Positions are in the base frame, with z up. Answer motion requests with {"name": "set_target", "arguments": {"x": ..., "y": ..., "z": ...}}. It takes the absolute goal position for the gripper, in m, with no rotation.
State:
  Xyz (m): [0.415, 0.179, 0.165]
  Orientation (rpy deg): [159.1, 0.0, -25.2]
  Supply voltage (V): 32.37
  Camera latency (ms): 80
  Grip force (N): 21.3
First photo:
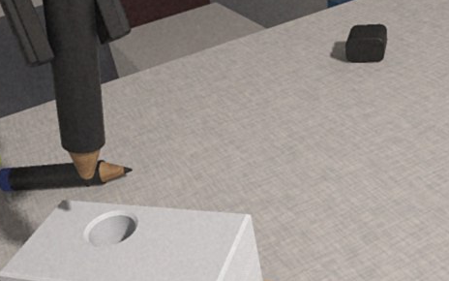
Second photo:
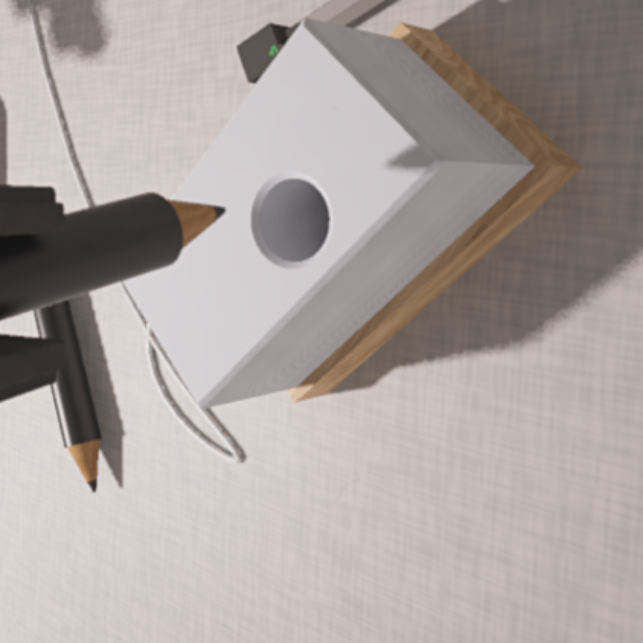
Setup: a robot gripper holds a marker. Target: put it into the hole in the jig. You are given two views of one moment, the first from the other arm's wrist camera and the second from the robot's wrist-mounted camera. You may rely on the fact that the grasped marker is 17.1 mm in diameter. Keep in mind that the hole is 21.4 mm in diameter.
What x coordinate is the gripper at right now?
0.415
